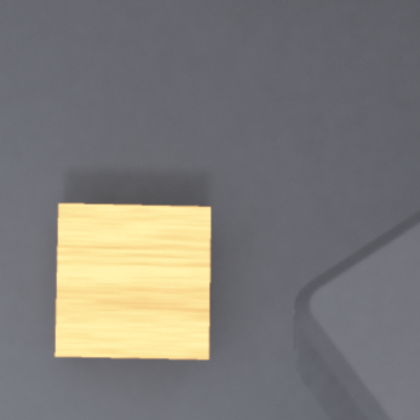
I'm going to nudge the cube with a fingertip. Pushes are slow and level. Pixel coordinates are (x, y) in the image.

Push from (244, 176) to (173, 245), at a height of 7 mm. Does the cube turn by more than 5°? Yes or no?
No
